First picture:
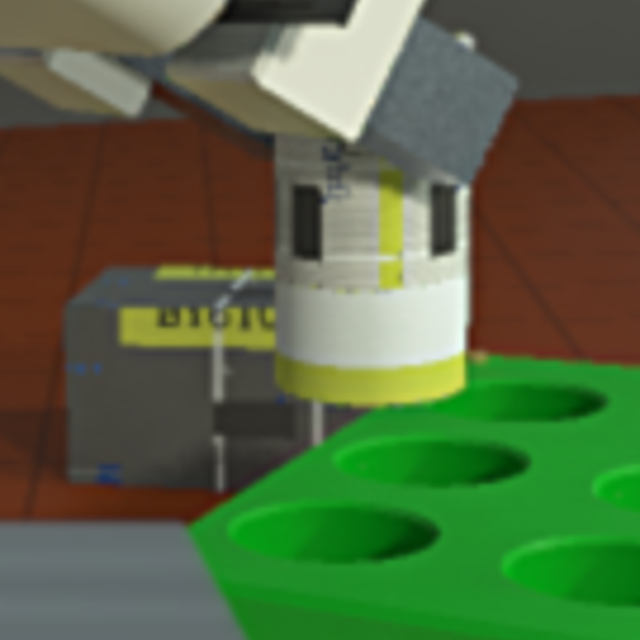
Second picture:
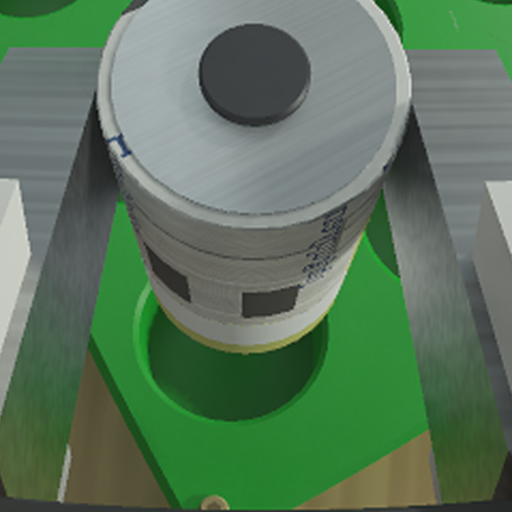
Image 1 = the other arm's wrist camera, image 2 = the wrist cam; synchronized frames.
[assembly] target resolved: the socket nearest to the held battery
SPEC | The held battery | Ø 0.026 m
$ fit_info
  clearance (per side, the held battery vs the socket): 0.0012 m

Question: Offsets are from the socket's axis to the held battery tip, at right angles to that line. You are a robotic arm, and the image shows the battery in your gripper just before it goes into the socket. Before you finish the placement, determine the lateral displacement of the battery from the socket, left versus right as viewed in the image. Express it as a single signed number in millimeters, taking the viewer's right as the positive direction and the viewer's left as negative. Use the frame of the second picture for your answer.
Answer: +2 mm
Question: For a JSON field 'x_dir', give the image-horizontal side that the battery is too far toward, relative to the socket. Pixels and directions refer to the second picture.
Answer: right
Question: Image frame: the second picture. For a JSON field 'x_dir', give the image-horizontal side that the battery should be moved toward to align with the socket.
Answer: left
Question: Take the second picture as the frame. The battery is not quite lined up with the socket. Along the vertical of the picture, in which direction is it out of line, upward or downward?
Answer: Upward
